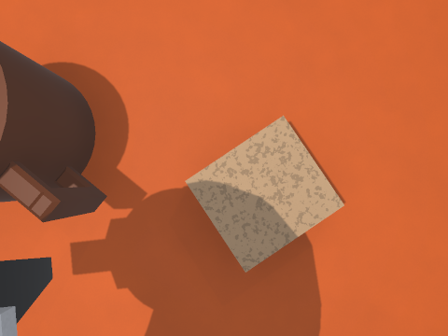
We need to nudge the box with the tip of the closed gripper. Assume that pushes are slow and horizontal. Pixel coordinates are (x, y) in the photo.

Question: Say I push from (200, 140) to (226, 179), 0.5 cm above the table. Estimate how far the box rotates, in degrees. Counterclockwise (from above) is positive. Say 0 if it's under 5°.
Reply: 13
